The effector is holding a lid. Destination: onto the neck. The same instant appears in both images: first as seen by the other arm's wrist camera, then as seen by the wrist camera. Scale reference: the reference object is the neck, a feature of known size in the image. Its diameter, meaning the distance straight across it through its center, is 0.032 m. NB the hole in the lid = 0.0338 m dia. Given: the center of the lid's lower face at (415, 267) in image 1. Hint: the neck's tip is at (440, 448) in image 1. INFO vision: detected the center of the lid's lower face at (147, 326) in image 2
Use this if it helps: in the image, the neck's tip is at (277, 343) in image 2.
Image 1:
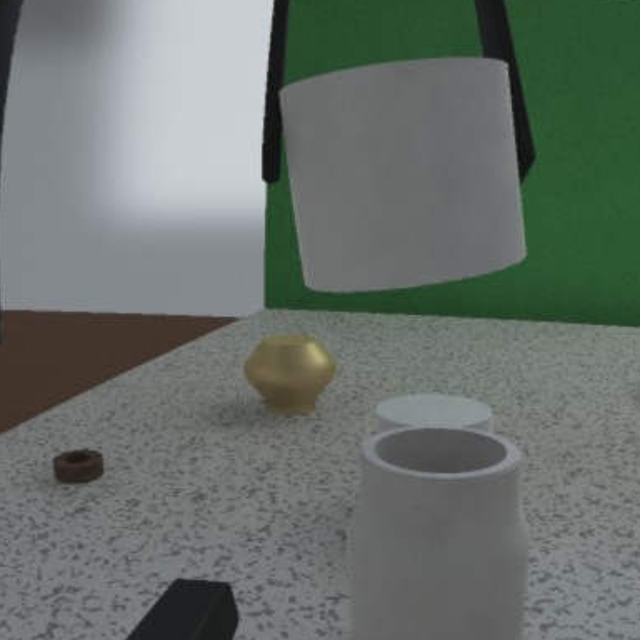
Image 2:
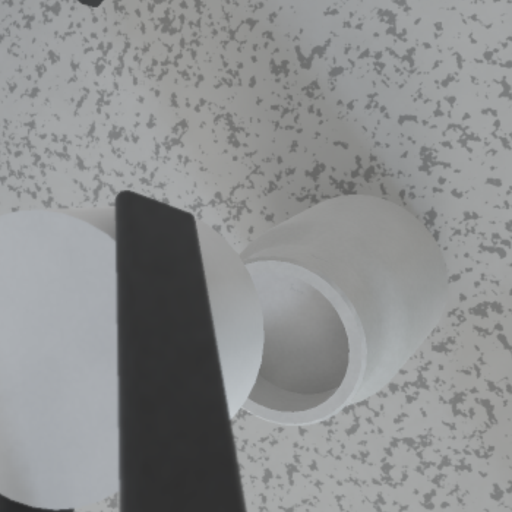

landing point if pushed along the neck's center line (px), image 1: (410, 473)
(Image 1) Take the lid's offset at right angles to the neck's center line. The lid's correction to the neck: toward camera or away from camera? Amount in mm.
Away from camera, 13.5 mm.
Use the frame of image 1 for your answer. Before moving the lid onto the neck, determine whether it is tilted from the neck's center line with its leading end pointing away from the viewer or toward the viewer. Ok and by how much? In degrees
4° away
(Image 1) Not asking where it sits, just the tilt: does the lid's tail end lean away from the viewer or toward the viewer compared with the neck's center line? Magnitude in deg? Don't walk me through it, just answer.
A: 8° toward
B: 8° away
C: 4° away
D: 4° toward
D
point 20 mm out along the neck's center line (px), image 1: (443, 348)
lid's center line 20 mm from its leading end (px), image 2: (83, 345)
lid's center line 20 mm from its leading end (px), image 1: (400, 148)
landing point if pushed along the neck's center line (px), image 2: (243, 269)
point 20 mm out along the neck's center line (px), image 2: (232, 379)
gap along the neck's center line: 36.4 mm
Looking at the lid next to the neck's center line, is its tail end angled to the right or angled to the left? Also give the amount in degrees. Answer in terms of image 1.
9° left
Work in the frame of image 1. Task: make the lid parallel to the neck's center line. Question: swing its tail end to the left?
no
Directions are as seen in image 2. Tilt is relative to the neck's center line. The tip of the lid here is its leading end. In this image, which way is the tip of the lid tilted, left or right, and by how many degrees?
Left, 3 degrees
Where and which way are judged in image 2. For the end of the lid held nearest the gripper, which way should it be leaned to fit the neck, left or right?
left
